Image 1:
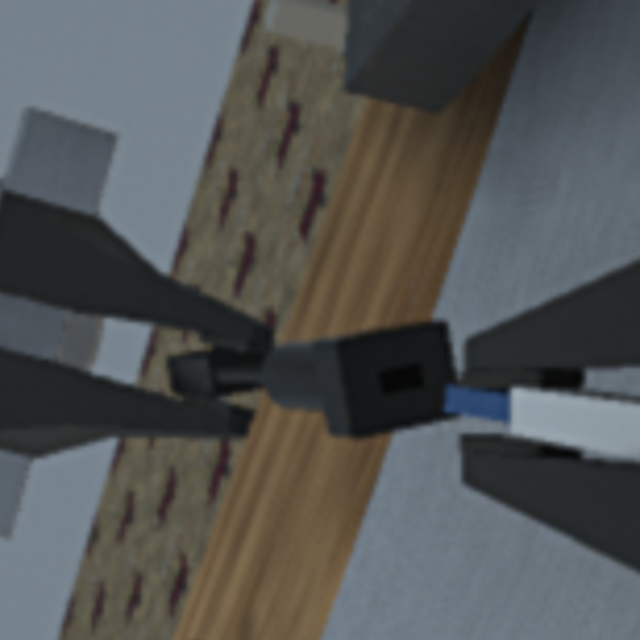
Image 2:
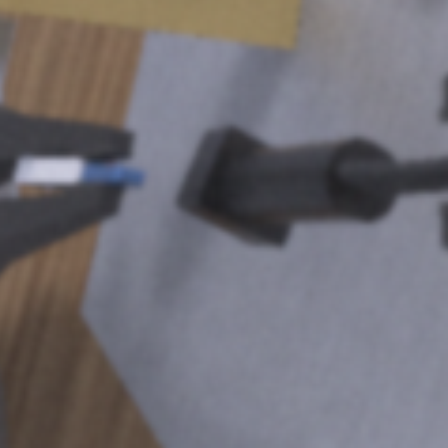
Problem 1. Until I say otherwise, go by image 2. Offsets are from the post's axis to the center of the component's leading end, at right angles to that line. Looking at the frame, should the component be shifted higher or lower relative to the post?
Higher
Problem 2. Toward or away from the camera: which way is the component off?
Away from the camera
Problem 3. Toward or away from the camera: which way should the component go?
Toward the camera
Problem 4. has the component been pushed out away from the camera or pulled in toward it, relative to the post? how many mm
pushed out away from the camera, 3.9 mm
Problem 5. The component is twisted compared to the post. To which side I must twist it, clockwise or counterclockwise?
Counterclockwise
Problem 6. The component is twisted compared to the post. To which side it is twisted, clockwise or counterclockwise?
Clockwise
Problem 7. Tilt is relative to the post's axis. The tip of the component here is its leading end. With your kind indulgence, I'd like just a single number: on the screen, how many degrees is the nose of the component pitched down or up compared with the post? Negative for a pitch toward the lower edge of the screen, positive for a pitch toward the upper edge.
-2°
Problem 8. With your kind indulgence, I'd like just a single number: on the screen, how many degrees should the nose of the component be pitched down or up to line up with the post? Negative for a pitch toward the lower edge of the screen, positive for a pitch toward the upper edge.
+2°
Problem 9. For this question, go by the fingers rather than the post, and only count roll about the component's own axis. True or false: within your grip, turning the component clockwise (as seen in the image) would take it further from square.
True
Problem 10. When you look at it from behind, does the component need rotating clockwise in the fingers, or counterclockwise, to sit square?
counterclockwise
